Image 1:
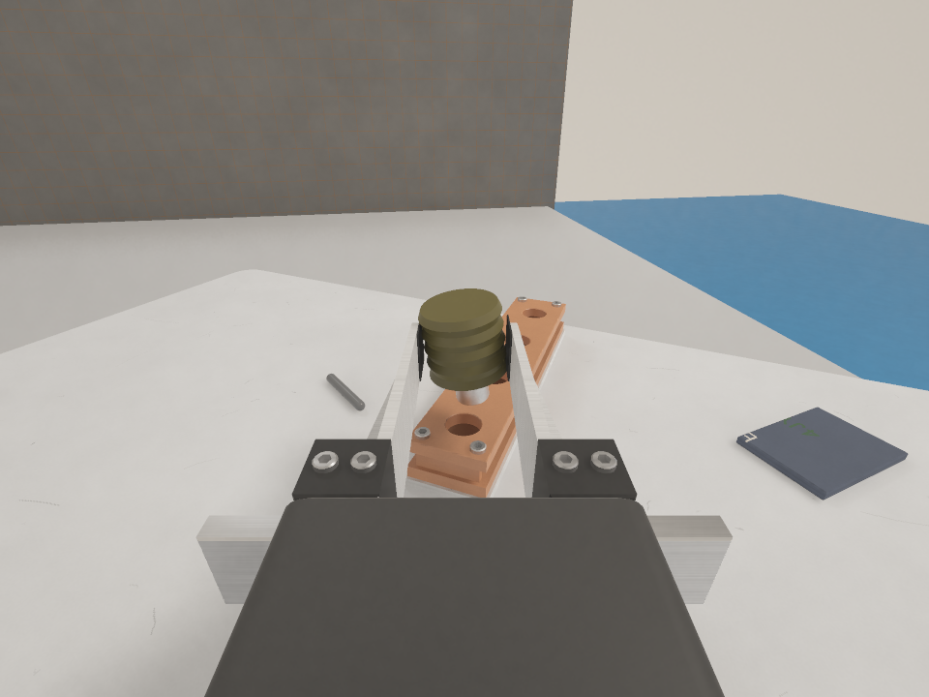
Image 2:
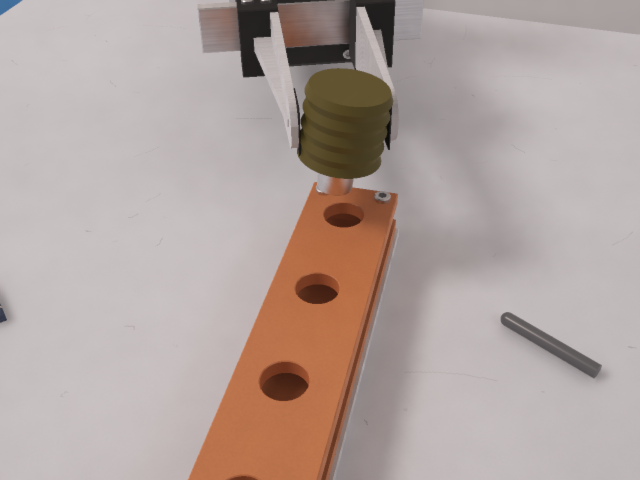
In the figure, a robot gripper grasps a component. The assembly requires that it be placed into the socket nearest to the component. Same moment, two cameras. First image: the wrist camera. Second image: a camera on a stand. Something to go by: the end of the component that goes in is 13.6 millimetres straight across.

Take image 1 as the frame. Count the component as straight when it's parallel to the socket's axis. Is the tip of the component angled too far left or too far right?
Too far right
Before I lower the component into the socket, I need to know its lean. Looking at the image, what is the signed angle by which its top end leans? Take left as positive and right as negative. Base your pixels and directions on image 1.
8°
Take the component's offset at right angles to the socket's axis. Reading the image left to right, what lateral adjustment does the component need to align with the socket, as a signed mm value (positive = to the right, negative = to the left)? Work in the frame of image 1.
-3.8 mm
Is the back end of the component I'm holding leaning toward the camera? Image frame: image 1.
Yes.
